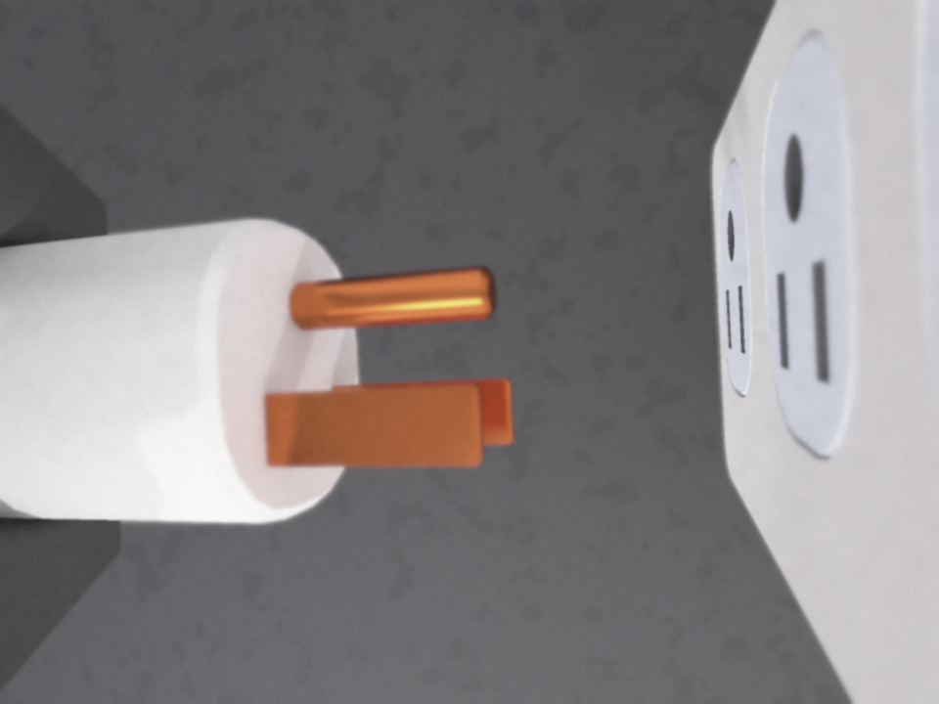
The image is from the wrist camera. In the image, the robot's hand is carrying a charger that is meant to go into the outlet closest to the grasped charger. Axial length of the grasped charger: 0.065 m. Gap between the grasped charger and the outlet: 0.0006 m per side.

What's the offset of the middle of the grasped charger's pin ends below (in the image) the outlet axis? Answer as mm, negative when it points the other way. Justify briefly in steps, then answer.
Leading end at (495,358), outlet at (796,255)
Gap along the axis ≈ 24.5 mm
Pushed straight in, it lands at (798,343)
Its miss has a component of 88.4 px down in the image
Scale that way ≈ 12.82 px/mm
Offset = 88.4 / 12.82 = 6.9 mm
Final answer: +6.9
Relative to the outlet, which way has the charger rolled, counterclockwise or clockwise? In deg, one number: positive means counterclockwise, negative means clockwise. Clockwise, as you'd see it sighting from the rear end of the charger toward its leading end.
+3
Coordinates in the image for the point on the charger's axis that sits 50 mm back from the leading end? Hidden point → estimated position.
(41,380)
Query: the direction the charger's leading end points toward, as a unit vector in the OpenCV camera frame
[0.97, -0.05, -0.26]
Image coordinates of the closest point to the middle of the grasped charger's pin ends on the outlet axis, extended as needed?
(489,280)
